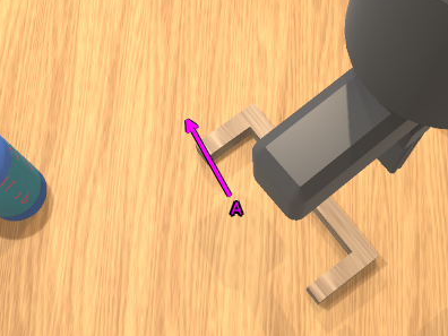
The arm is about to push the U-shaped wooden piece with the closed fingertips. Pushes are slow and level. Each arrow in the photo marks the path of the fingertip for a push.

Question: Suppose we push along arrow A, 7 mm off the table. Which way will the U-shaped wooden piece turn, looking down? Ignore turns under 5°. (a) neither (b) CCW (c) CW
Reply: c
